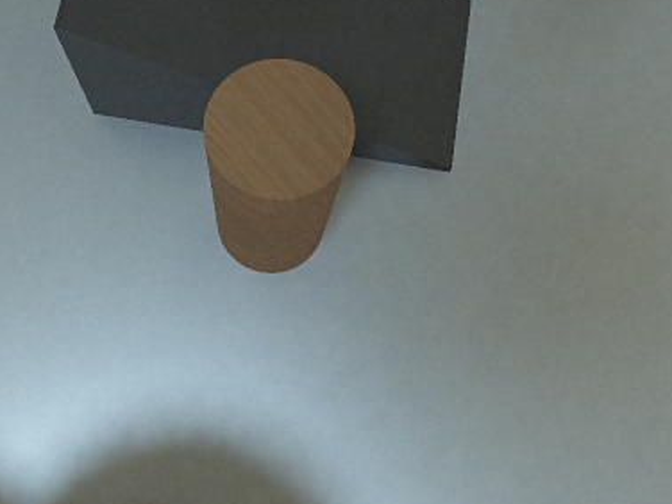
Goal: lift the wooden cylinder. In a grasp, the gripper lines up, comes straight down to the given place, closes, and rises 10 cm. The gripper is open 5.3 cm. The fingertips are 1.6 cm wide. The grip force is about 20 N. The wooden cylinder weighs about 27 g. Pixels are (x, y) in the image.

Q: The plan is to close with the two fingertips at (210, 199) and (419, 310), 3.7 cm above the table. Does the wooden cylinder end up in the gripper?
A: No
